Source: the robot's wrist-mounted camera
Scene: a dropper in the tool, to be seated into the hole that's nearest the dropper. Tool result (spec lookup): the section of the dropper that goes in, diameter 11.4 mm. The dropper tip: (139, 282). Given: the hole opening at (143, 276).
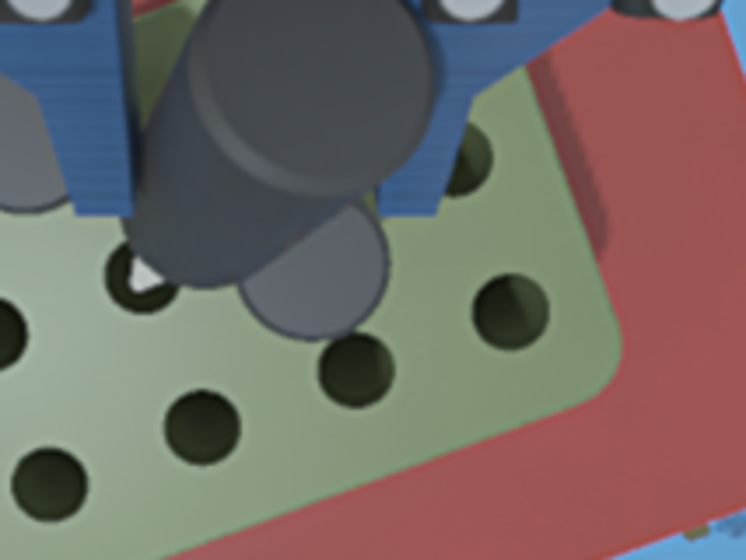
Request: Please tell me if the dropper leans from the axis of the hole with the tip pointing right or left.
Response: Left

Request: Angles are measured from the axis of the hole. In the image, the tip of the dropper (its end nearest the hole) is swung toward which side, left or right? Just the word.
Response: left

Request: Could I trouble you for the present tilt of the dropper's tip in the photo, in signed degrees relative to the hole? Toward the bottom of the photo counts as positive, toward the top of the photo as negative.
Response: +19.4°

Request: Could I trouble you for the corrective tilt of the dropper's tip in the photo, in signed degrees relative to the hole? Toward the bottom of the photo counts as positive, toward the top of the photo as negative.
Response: -19.4°

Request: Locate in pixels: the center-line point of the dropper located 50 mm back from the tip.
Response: (203, 204)

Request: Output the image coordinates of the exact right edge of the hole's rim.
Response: (183, 276)

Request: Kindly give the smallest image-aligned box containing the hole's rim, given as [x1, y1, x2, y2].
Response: [103, 236, 183, 315]

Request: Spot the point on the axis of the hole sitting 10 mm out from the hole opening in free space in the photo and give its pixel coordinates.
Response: (135, 288)

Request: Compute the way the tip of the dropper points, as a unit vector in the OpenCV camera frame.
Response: [-0.23, 0.28, 0.93]

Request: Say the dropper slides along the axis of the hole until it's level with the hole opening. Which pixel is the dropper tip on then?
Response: (143, 275)
